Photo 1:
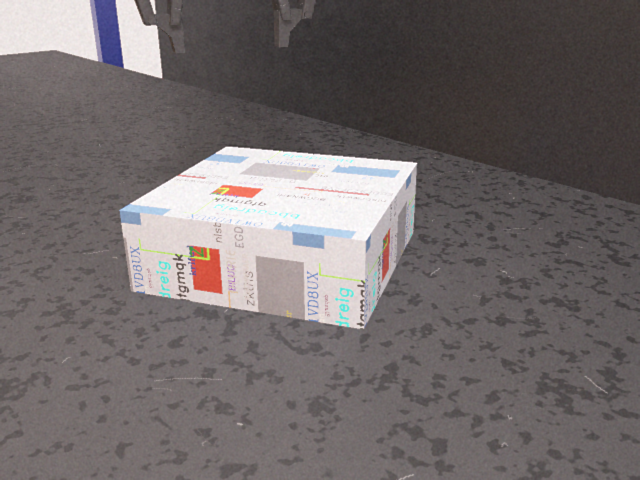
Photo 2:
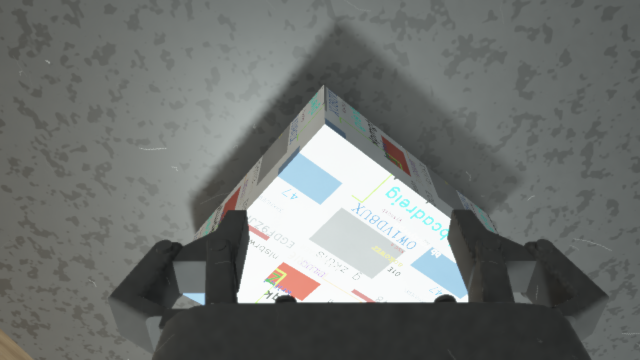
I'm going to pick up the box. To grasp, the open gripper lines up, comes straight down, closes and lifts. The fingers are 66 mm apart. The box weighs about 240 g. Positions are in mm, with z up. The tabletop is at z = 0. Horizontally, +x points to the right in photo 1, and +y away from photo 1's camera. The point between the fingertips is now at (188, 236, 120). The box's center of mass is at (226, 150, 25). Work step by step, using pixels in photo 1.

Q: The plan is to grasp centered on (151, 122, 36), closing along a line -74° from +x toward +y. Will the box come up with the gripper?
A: Open fingertips: (149, 206) and (154, 248)
Their height above the table: 36 mm
Way in: clear.
The fingers overlap it by 15 mm from their tips.
They meet a corner or a slope.
That's too steep for friction to hold.
Answer: No
